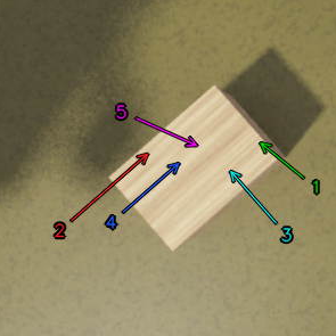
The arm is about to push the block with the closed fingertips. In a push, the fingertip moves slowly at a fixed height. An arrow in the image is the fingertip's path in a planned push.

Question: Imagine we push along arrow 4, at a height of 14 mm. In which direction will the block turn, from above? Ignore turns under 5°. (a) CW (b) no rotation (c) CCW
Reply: a
